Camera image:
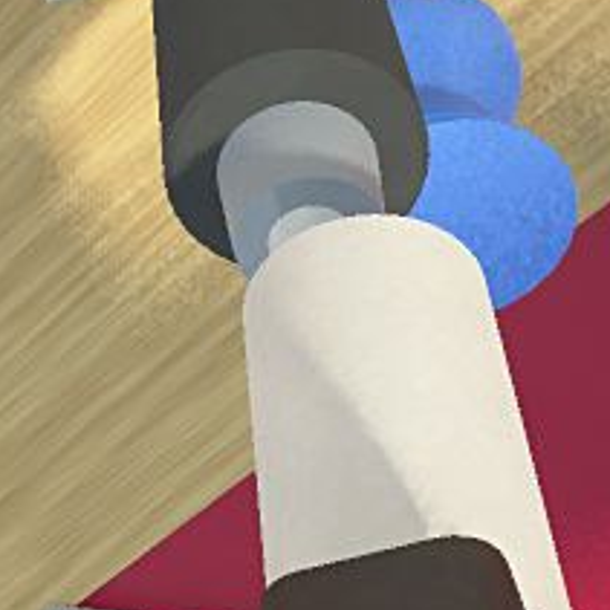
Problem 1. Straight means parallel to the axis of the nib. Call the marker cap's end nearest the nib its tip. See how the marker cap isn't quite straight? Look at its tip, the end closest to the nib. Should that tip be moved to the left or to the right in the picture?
Left

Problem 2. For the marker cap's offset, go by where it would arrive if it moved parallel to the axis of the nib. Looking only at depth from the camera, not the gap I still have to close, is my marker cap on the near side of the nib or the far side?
It's on the near side.

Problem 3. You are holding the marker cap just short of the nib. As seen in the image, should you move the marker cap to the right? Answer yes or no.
No

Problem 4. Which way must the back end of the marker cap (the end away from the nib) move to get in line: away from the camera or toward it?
Toward it

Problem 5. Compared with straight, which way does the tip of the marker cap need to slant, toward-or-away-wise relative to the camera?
Away from the camera

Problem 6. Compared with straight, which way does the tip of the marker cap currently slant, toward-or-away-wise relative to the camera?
Toward the camera
